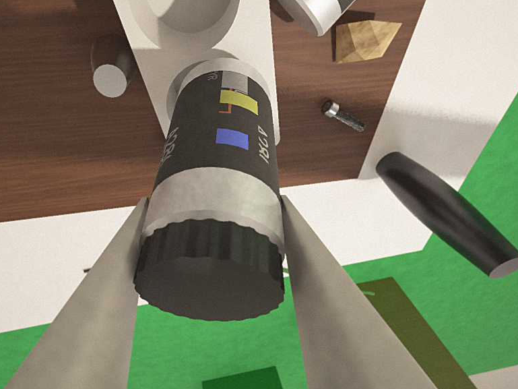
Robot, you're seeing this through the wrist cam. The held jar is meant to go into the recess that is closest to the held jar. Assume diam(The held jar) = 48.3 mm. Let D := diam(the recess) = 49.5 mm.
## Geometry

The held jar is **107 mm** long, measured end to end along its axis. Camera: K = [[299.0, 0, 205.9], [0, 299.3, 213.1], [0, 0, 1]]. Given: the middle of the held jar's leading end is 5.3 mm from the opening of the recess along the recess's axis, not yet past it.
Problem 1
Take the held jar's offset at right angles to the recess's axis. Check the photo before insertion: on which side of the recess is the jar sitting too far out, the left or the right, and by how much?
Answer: The right, 7 mm
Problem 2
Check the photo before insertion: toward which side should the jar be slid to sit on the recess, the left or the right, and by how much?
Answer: The left, 7 mm
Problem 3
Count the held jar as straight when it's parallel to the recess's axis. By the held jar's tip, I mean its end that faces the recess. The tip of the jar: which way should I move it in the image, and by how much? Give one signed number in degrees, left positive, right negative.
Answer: 5°
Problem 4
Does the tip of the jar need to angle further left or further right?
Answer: Further left
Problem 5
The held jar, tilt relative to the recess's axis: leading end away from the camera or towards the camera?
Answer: towards
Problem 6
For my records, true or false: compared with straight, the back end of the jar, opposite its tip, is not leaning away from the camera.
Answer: False
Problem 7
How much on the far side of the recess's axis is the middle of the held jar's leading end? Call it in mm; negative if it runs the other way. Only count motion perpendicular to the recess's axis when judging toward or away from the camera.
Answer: -5
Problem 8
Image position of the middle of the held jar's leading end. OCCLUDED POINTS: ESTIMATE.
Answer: (223, 103)
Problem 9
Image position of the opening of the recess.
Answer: (210, 107)
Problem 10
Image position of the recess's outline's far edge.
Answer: (213, 146)
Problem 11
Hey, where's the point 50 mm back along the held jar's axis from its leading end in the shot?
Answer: (218, 167)
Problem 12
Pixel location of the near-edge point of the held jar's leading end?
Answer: (222, 60)
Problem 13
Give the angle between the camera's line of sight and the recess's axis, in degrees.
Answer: 25°
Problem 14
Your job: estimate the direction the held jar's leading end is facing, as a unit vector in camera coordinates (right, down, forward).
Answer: [0.08, -0.78, 0.62]
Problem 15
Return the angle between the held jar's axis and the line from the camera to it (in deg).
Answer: 31°
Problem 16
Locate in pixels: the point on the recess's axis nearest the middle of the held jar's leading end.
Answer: (210, 112)
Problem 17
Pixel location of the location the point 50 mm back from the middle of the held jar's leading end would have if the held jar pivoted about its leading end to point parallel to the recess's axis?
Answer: (228, 156)
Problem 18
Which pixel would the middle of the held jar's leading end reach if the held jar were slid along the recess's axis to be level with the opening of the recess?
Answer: (223, 98)
